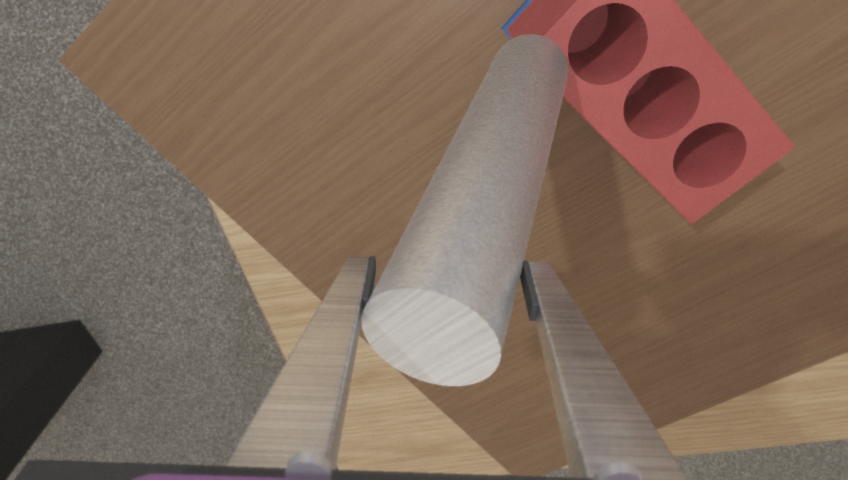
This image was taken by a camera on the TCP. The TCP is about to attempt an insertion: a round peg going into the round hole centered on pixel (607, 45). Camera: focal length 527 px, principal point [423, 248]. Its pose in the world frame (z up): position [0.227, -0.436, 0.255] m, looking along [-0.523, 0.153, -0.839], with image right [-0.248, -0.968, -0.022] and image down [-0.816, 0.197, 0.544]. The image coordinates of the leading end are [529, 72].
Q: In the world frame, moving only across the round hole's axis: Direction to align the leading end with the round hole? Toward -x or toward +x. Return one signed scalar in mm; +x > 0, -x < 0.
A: 1.2
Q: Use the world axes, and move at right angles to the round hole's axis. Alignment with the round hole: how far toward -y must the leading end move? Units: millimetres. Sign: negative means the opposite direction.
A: 28.7
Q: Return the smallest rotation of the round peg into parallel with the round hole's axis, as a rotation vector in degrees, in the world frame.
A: [17, 4, 0]
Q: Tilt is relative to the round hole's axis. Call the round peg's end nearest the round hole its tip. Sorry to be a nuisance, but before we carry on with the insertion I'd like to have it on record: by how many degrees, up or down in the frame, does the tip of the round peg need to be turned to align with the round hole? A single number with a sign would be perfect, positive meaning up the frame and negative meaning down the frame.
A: -8°
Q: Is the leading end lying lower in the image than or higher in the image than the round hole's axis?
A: lower
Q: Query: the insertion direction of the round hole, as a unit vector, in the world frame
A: [0.00, 0.00, -1.00]
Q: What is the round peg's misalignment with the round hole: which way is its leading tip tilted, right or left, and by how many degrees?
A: Right, 16 degrees
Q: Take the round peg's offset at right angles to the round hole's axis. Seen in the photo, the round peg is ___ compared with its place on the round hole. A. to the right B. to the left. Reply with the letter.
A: B
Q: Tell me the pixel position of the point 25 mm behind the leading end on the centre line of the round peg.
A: [517, 103]
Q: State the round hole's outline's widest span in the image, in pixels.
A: 88
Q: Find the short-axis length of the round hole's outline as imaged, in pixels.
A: 73
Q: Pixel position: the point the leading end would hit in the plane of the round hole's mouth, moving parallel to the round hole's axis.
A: [527, 69]
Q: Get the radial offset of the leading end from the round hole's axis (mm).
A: 28.7
